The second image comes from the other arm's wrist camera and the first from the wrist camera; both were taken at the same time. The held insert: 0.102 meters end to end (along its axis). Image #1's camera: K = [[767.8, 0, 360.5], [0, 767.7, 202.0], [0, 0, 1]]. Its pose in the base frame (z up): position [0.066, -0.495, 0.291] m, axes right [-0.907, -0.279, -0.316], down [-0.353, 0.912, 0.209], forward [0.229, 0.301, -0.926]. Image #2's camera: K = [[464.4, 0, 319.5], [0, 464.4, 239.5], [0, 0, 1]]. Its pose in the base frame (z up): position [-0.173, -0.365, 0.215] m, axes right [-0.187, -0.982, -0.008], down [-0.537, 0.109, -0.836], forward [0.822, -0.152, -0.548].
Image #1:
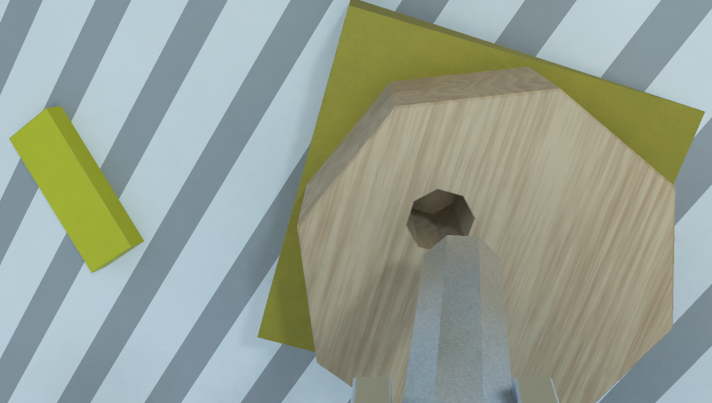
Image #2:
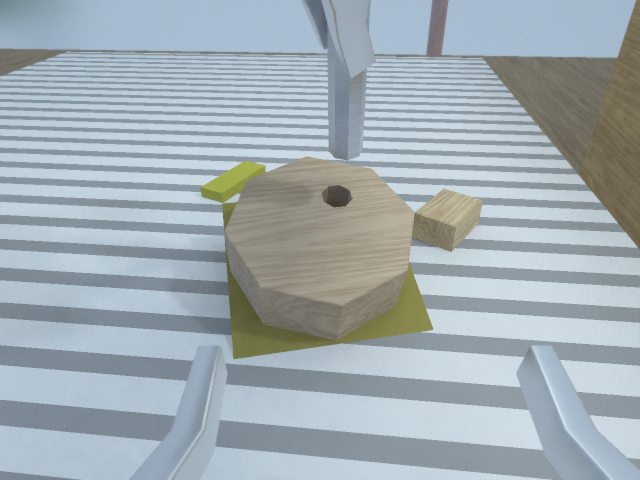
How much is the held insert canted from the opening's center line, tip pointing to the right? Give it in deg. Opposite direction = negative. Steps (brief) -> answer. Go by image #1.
Tip at (461, 269)
50 mm back along its center line: (458, 375)
If it were straight, that would be at (493, 373)
The difference has a component of 34.8 px to the left
At about 5.22 px/mm, that's 34.8 / 5.22 = 6.7 mm
Its rear end leans asin(6.7 / 50) = 8° that way, so its tip points to the right
Answer: 8
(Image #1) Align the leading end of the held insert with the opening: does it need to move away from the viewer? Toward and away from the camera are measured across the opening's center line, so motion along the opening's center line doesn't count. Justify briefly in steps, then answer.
Image #1: tip at (461, 269), opening at (440, 222)
Image #2: tip at (345, 151), opening at (336, 195)
Let g be the gap along the axis, d the offset away from image #1's camera, and s the offset to the right in image #1
s ≈ 1.7 mm
In image #1 it looks 13.0 mm out along the axis: 0.35 g + 0.94 d - 0.01 s = 13.0
In image #2 it looks 27.1 mm out along the axis: 0.69 g - 0.56 d - 0.46 s = 27.1
Solving: g = 39.7 mm, d = -0.9 mm
Answer: Yes
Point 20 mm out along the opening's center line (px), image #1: (447, 246)
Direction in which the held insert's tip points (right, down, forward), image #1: [0.13, -0.33, 0.94]
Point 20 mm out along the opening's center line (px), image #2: (339, 174)
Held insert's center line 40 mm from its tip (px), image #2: (346, 88)
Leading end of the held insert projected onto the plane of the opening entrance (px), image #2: (339, 196)
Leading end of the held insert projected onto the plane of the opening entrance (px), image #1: (445, 217)
